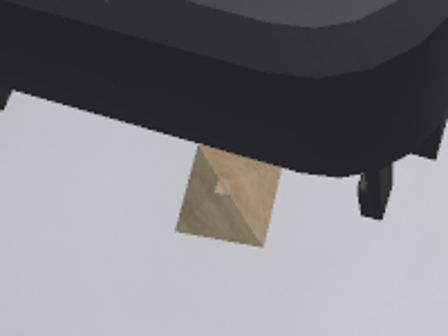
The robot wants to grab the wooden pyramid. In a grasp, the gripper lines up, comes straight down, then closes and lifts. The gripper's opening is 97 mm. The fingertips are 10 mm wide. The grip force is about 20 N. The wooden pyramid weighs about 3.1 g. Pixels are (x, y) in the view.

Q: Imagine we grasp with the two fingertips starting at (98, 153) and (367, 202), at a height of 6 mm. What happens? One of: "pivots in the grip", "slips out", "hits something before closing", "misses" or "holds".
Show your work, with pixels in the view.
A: Way in: clear.
The fingers overlap it by 7 mm from their tips.
They meet a corner or a slope.
That's too steep for friction to hold.
Answer: slips out
